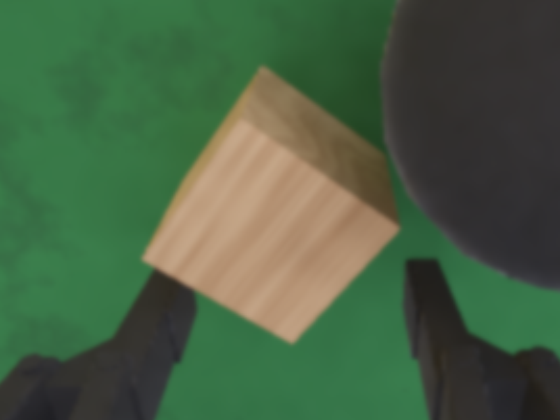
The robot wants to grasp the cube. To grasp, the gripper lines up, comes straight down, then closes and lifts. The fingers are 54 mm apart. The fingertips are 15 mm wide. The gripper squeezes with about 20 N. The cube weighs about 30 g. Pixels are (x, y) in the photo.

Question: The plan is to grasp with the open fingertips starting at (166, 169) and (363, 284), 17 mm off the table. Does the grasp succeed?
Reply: Yes.
